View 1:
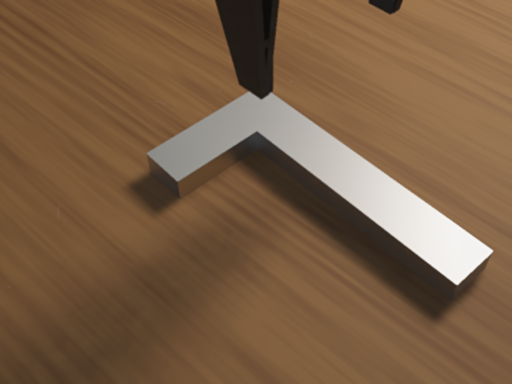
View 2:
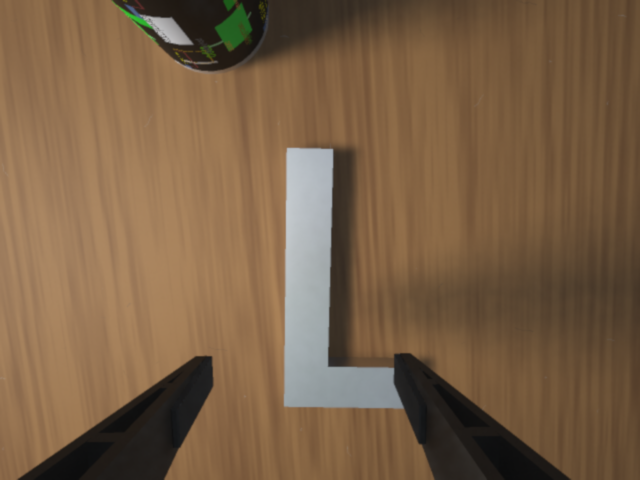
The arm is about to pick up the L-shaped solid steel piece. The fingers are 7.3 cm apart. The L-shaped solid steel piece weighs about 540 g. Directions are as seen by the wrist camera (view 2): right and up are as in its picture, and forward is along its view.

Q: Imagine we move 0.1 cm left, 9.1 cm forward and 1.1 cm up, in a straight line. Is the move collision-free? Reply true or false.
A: false
